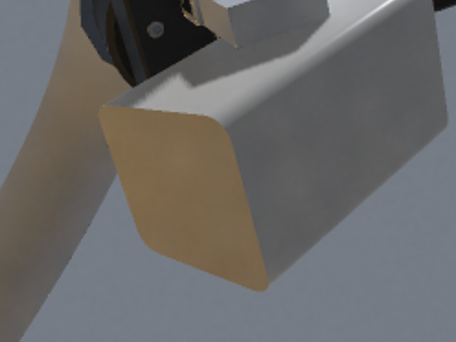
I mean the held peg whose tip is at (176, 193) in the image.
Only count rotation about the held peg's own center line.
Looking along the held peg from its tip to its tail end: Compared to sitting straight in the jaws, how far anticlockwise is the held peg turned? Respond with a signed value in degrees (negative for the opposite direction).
0
